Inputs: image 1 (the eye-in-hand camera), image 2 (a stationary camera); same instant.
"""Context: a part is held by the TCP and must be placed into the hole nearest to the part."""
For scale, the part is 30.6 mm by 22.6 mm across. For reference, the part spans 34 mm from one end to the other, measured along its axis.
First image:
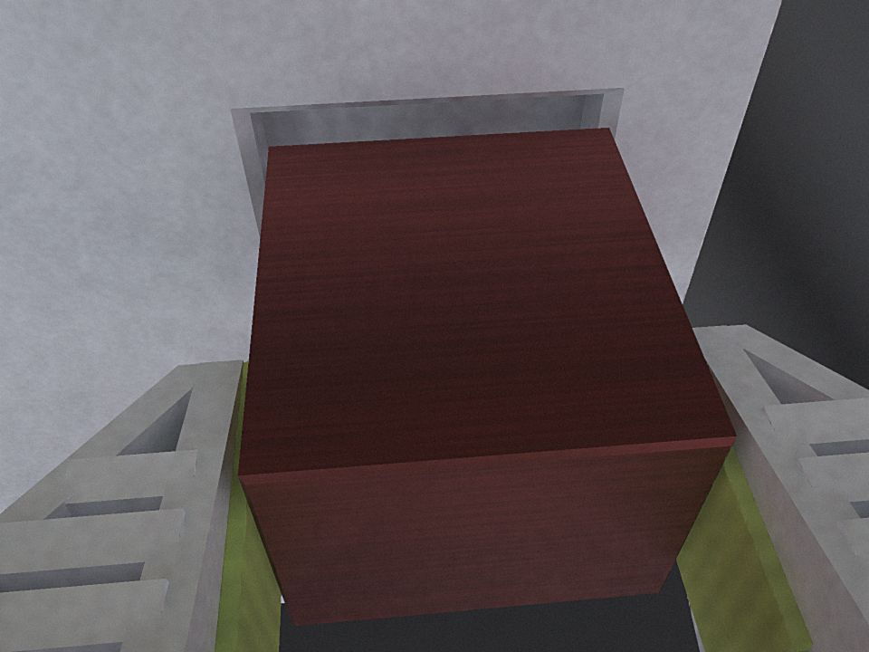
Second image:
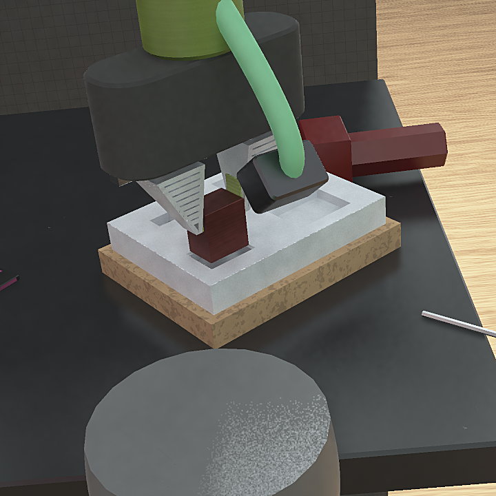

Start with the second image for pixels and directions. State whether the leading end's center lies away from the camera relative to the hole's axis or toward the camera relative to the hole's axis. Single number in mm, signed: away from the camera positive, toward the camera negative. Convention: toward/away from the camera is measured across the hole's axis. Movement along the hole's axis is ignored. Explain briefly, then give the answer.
The second image: leading end at (219, 248), hole at (220, 250)
The first image: leading end at (440, 230), hole at (431, 217)
Let g be the gap along the axis, d the offset away from the second image's camera, and s the offset to the right in the second image
s ≈ -0.6 mm
In the second image it looks 1.6 mm out along the axis: 0.86 g + 0.51 d = 1.6
In the first image it looks 0.7 mm across the axis (right is positive): -0.64 d - 0.77 s = 0.7
Solving: g = 2.1 mm, d = -0.4 mm
Answer: -0.4

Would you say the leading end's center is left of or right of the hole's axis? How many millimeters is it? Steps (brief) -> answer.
Leading end at (219, 248), hole at (220, 250)
Gap along the axis ≈ 2.2 mm
Pushed straight in, it lands at (219, 251)
Its miss has a component of 0.9 px left
Scale that way ≈ 1.56 px/mm
Offset = 0.9 / 1.56 = 0.6 mm
Answer: left, 0.6 mm
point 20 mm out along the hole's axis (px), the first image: (451, 368)
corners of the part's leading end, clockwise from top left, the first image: (274, 147), (603, 128), (573, 296), (306, 314)
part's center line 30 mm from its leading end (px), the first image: (477, 493)
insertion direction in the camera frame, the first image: [-0.09, -0.74, 0.67]
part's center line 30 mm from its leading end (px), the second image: (214, 207)
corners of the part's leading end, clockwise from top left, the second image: (190, 251), (227, 234), (248, 245), (211, 263)
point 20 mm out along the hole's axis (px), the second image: (217, 223)
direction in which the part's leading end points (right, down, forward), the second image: [0.09, 0.86, 0.51]
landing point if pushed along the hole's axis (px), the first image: (439, 216)

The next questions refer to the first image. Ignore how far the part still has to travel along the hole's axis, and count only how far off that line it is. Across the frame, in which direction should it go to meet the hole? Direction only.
left

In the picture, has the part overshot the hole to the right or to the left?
It has overshot to the right.
